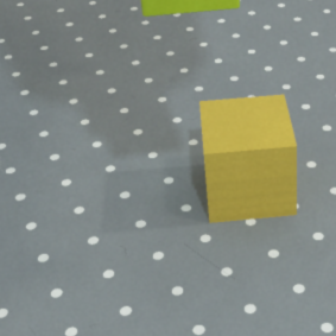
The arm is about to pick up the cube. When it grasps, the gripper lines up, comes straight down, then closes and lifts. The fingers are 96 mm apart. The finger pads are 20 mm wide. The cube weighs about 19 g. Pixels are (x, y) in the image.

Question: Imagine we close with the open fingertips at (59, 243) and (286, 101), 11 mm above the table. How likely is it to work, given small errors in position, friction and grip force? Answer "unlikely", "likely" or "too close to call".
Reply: unlikely
